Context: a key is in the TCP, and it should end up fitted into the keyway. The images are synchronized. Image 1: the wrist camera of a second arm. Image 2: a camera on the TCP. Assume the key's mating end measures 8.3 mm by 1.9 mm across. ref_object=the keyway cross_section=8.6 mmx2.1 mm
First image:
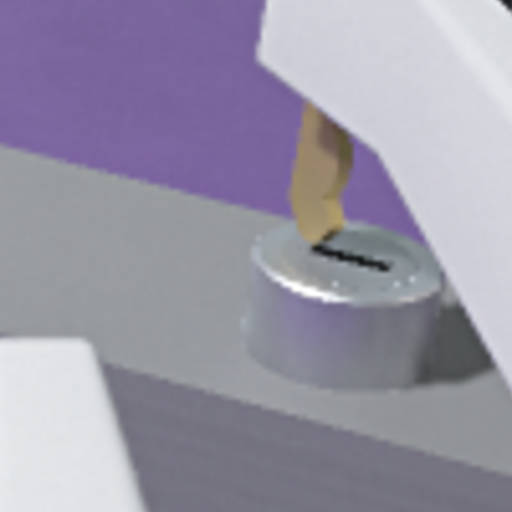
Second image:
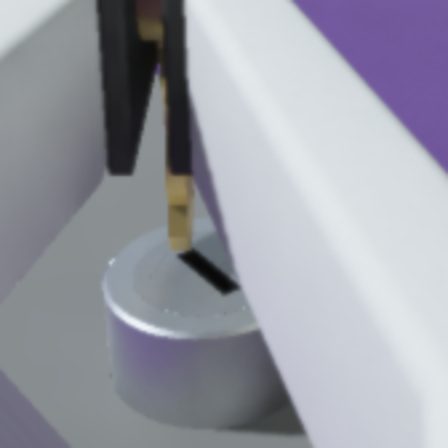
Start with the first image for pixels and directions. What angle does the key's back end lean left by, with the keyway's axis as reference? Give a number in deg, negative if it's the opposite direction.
-2

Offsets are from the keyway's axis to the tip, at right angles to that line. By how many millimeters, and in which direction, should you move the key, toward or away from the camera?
0.8 mm toward the camera

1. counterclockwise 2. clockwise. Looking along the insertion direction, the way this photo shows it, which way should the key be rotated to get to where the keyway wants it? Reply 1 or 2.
1

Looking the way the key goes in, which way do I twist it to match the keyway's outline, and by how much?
Counterclockwise, 37°
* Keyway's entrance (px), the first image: (350, 258)
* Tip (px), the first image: (313, 238)
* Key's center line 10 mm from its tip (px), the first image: (329, 149)
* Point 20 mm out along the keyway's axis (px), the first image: (379, 77)
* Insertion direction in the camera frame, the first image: [-0.08, 0.86, 0.50]
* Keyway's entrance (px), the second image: (208, 271)
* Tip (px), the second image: (182, 242)
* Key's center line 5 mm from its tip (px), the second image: (180, 198)
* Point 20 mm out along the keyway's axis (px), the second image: (196, 84)
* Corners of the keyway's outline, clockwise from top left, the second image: (175, 256), (194, 248), (243, 288), (223, 296)
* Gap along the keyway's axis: 1.3 mm
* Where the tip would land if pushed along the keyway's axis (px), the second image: (182, 254)
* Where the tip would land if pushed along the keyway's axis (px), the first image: (311, 250)

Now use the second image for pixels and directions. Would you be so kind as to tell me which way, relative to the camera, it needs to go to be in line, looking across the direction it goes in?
Toward the camera

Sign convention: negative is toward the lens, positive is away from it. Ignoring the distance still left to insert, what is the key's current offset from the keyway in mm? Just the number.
3.4

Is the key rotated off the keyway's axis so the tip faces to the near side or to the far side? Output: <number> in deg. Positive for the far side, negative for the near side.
1
